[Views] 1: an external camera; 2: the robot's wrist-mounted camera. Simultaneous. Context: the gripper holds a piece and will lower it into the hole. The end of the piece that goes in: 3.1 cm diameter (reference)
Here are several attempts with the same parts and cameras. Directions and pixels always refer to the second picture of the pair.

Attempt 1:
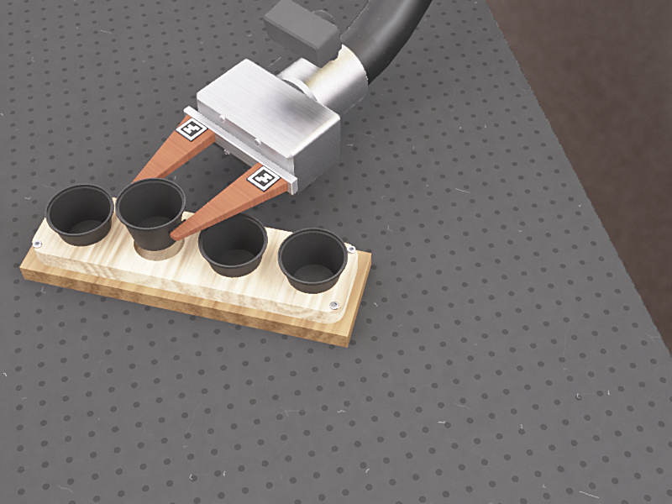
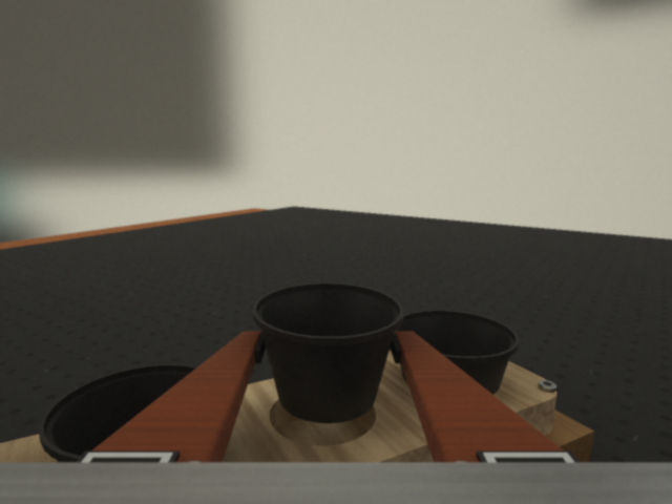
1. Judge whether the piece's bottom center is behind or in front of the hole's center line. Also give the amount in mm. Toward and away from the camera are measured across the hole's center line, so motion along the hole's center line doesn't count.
0 mm
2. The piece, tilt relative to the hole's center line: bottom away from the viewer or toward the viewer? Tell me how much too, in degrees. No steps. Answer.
away, 2°
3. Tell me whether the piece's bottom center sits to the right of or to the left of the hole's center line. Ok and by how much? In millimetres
right, 1 mm
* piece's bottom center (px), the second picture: x=327, y=393
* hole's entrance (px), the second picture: x=322, y=412
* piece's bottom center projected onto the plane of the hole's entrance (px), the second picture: x=327, y=412

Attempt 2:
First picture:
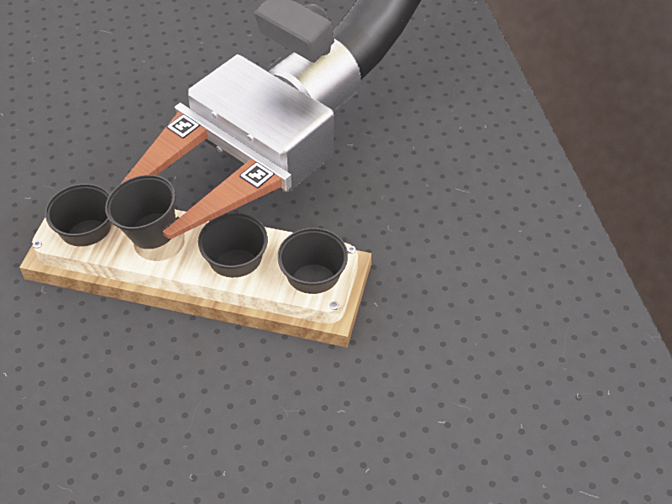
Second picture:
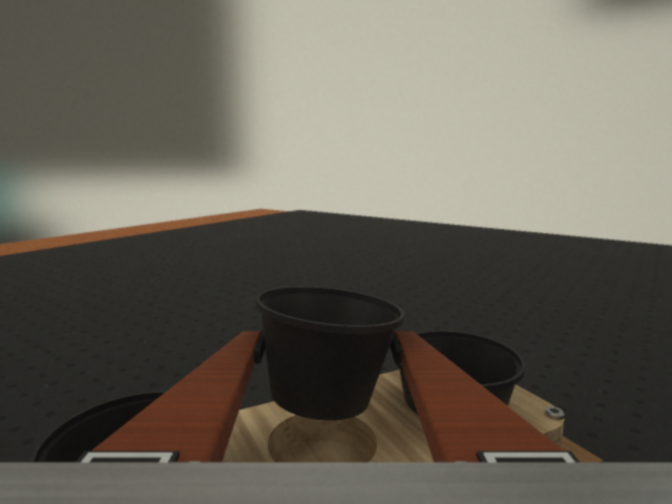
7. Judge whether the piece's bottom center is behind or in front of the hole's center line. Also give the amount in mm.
behind, 3 mm
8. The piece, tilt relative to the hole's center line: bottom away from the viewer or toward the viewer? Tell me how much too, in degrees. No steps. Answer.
toward, 5°
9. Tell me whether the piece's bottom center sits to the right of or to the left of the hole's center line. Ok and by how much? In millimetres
left, 1 mm
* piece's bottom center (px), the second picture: x=319, y=395
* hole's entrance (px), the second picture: x=322, y=440
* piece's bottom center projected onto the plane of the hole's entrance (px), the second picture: x=320, y=435
